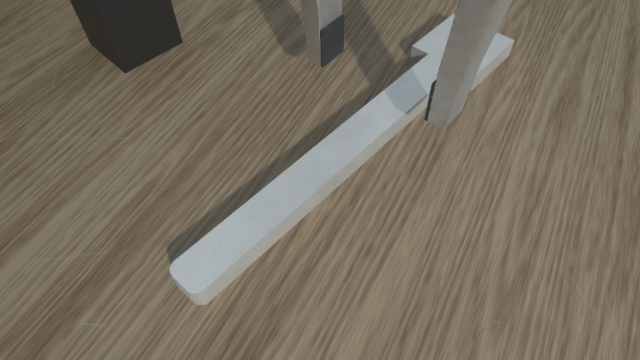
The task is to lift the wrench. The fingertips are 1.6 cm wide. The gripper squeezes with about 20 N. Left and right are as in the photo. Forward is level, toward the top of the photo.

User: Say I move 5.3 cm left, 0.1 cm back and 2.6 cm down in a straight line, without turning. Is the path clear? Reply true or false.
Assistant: false
